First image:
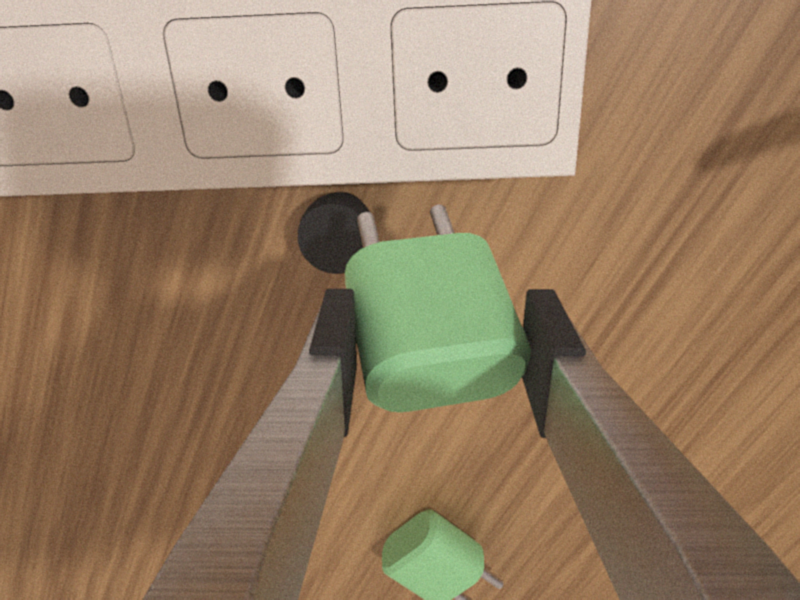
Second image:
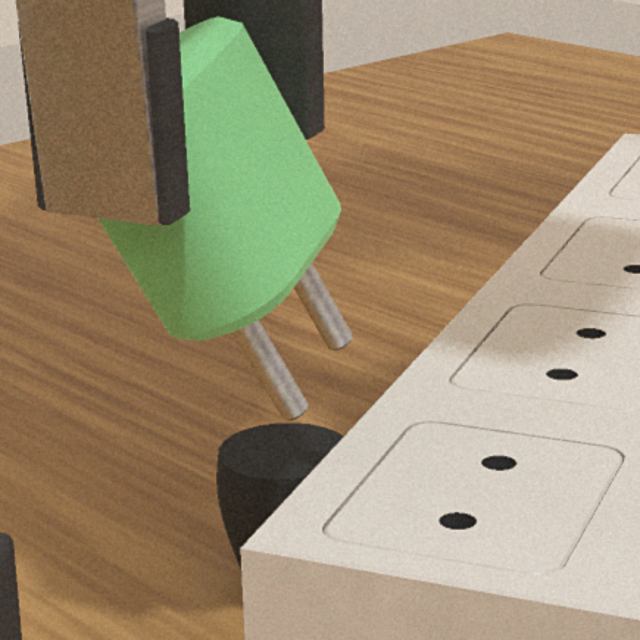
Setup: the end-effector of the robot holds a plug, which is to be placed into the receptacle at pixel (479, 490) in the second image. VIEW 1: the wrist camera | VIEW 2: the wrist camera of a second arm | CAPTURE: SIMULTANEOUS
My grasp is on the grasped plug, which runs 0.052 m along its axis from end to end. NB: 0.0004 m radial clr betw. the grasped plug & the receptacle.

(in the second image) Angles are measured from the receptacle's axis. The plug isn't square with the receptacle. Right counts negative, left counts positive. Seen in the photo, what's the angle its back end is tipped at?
26.9°

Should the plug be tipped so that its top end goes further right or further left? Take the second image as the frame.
right

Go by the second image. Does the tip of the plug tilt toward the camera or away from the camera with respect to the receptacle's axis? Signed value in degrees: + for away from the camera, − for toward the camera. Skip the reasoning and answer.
+3.1

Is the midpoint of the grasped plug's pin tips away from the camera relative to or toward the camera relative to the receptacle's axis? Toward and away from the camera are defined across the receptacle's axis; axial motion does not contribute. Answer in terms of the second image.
Away

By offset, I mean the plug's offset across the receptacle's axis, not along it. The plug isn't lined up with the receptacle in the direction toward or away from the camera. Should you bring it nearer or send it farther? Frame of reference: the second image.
Nearer

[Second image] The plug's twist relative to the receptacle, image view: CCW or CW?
CW

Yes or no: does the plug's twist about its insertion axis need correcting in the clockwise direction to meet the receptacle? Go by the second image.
No
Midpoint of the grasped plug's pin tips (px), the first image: (401, 213)
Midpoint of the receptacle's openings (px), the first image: (477, 80)
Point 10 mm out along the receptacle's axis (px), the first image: (481, 85)
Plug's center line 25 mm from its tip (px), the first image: (422, 285)
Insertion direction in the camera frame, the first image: [0.02, -0.45, 0.89]
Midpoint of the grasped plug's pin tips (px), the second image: (320, 378)
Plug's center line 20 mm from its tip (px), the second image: (255, 267)
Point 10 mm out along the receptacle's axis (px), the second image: (481, 424)
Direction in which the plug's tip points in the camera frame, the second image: [0.48, 0.76, 0.45]
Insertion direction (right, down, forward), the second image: [0.02, 0.88, 0.48]
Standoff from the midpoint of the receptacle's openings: 4.8 mm
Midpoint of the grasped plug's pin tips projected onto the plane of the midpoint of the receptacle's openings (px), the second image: (320, 407)
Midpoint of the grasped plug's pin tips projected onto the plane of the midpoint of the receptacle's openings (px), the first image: (402, 207)
